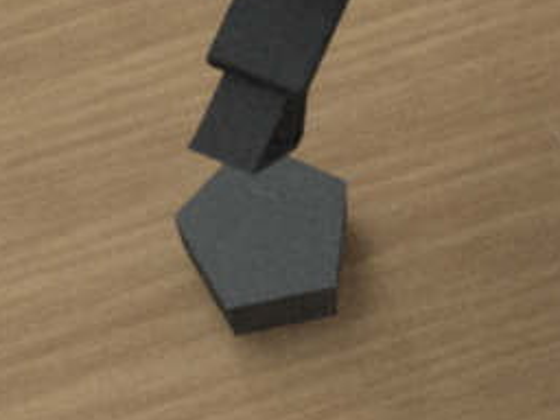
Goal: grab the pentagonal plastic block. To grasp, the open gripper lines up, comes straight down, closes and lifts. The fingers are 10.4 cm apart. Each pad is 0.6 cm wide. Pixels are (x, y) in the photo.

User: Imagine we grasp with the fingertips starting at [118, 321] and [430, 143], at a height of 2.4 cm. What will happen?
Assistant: It's held firmly, and lifts cleanly.
